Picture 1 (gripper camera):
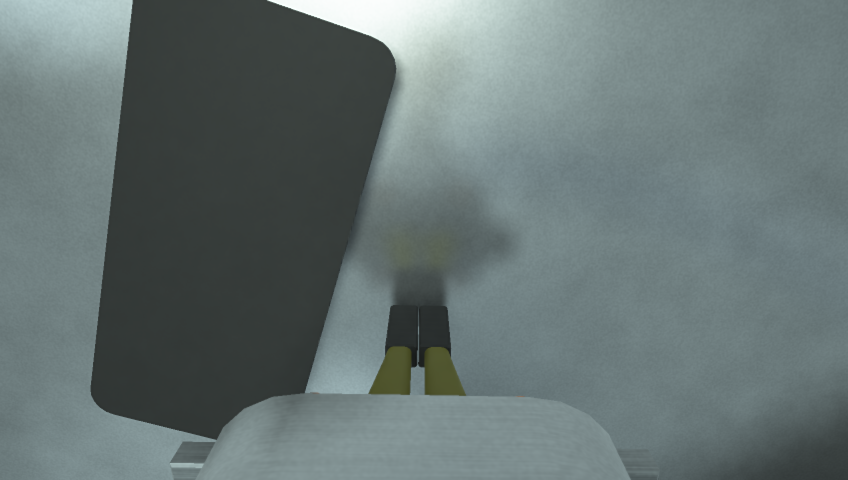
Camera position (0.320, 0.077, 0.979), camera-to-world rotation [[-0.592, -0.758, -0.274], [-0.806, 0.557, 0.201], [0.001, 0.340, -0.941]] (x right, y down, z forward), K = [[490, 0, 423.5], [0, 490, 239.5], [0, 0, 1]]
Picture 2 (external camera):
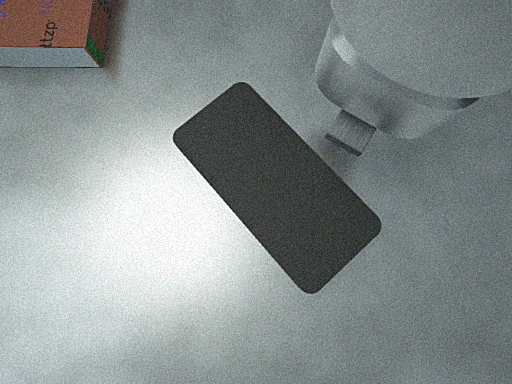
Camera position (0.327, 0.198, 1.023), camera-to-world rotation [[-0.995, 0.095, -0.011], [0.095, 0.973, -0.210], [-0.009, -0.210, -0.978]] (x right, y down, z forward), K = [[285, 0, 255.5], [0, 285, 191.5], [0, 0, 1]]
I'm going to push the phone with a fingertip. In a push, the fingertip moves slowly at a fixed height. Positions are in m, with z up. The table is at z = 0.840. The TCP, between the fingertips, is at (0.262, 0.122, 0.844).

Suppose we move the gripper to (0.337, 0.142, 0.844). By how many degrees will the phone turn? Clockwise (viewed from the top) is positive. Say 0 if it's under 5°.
-36

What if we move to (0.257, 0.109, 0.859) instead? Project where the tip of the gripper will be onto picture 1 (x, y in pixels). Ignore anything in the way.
(466, 328)
